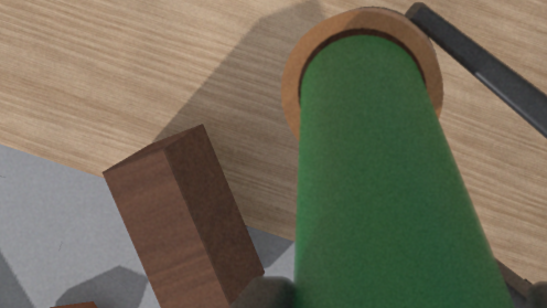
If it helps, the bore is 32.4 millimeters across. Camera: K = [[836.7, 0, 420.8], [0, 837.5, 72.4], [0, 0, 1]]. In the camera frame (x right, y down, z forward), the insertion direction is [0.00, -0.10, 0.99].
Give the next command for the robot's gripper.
Tilt the held round peg's tail end 6.9 deg left and 11.6 deg toward the top of the picture, pivoting on its leading end. Then slide it straight in.

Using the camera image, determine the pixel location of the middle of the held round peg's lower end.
(362, 94)

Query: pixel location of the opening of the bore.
(362, 92)

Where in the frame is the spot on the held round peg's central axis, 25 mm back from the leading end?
(369, 131)

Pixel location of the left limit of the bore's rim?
(297, 92)

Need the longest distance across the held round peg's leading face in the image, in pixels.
122

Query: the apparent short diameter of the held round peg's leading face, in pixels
114

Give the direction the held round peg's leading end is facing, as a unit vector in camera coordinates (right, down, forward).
[-0.12, -0.30, 0.95]

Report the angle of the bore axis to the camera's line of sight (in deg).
8.2

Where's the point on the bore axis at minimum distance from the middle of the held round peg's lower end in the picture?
(361, 94)

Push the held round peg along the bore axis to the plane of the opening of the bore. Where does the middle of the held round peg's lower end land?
(363, 92)
